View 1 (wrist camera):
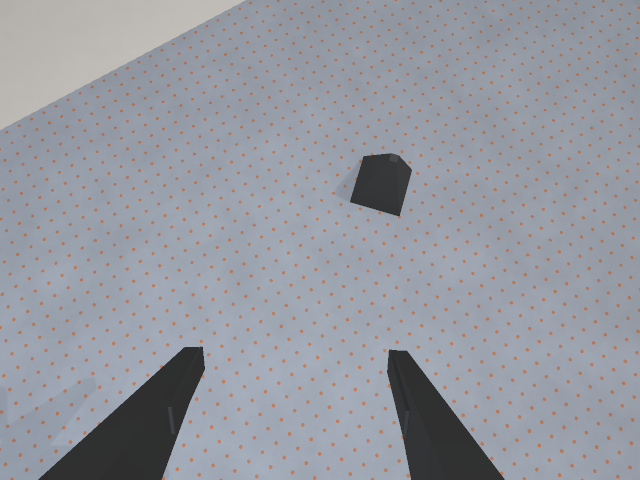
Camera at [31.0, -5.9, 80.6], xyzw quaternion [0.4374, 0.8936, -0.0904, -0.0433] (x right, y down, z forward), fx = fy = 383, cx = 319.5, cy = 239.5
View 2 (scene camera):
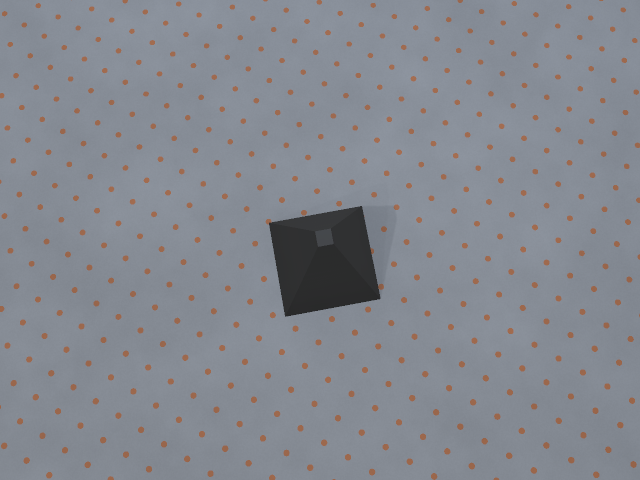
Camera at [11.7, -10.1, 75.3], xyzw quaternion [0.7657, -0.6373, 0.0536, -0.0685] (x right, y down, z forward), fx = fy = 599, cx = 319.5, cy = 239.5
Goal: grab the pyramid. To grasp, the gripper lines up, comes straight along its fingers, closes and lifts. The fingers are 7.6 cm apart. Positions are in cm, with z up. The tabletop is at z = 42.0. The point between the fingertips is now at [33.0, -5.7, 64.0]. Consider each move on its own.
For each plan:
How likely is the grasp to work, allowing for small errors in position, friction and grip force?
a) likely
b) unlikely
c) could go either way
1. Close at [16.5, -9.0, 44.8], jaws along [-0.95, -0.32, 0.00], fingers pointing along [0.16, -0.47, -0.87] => a
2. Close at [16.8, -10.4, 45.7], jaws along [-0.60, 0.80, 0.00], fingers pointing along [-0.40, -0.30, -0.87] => a
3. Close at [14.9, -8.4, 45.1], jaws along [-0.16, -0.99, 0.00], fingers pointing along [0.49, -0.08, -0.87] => b
